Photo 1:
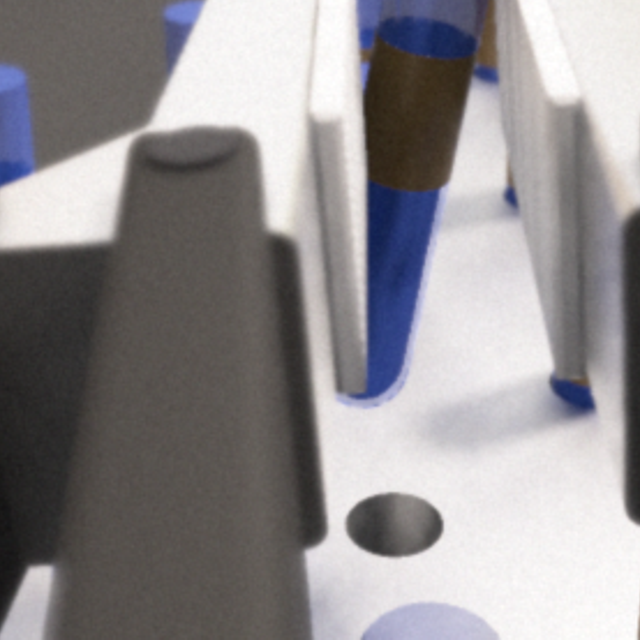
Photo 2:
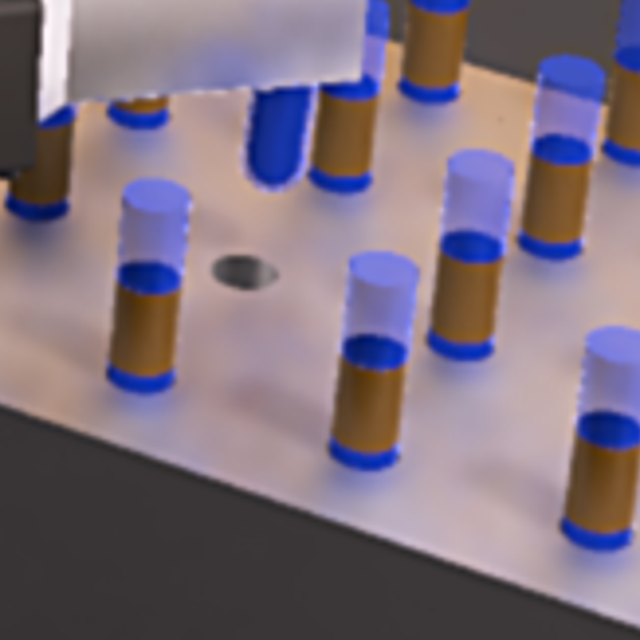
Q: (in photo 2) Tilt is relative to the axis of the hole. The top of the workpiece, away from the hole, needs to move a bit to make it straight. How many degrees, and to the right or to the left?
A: 2.2° to the left

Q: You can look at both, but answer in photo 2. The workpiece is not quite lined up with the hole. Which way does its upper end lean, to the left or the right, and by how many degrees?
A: To the right, 2.2°

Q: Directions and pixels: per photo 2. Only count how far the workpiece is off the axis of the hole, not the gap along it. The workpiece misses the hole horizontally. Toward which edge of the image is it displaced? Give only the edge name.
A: right

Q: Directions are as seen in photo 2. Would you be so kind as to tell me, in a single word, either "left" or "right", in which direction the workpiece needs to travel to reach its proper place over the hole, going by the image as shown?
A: left

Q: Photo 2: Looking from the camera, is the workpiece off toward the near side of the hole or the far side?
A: Far side

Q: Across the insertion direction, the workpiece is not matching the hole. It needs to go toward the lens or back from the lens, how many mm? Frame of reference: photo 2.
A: Toward the lens, 4.7 mm.

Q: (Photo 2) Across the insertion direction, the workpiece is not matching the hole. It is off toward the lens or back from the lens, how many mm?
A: Back from the lens, 4.7 mm.

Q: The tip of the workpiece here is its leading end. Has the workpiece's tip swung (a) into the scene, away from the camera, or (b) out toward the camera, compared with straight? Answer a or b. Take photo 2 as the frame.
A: a

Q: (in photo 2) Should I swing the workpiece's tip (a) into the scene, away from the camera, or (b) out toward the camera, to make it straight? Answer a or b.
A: b

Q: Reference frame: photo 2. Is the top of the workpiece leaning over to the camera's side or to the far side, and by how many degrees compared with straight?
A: To the camera's side, 9.2 degrees.
